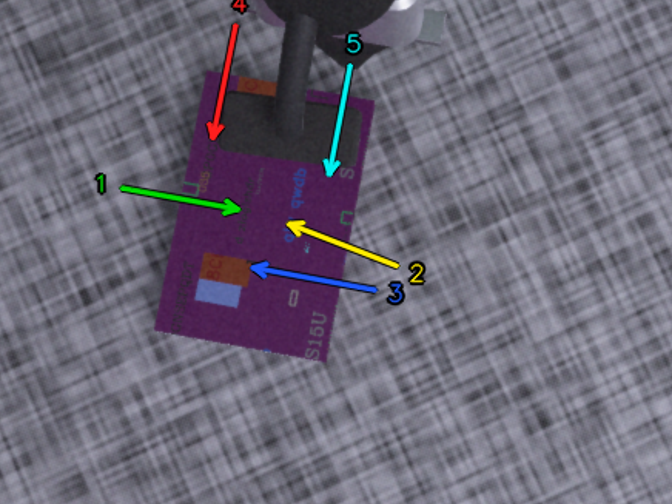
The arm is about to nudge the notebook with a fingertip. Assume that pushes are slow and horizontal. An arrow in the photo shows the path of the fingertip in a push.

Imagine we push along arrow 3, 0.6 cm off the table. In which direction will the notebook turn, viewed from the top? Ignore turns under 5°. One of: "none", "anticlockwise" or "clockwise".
clockwise
